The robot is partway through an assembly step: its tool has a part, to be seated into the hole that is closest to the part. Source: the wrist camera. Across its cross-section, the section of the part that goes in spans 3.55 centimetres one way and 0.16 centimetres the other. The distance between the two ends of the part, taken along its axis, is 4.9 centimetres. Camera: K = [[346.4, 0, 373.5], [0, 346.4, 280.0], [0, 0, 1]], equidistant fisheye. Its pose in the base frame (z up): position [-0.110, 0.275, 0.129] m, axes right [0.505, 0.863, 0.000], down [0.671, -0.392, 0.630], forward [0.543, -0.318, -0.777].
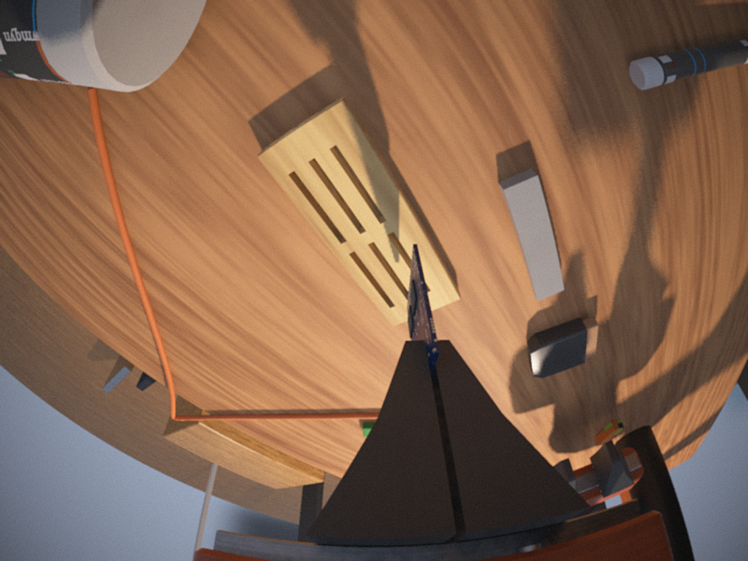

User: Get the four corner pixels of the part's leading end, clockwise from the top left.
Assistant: (412, 243), (417, 243), (410, 307), (406, 307)
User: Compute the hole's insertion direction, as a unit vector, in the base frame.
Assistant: [0.00, 0.00, -1.00]
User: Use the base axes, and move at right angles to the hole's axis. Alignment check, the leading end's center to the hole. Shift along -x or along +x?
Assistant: +x
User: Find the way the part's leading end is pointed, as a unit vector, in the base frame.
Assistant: [-0.08, 0.00, -1.00]
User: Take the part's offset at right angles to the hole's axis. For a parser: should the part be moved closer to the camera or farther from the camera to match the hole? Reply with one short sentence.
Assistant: It should be moved farther from the camera.
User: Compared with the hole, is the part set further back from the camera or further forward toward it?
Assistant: Further forward
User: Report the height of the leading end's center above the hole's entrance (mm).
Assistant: 11.6
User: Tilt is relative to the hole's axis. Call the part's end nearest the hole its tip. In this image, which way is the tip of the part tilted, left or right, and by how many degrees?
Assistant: Left, 1.5 degrees
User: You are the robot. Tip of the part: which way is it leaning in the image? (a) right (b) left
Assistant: b
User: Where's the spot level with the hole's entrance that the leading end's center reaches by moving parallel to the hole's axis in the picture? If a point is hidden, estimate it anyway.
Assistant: (409, 261)
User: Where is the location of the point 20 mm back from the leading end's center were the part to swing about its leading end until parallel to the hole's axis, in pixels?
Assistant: (416, 312)
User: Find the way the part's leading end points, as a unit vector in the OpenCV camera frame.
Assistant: [-0.04, -0.68, 0.73]
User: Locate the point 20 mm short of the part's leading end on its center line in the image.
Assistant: (417, 315)
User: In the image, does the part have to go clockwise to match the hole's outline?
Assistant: No.
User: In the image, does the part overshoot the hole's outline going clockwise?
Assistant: Yes.
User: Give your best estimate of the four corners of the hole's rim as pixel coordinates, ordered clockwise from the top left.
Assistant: (387, 234), (393, 231), (431, 291), (425, 293)
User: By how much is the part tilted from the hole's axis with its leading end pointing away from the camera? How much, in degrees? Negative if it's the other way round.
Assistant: -4.6
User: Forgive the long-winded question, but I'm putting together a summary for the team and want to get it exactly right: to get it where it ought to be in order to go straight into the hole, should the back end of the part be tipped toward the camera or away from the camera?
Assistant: Toward
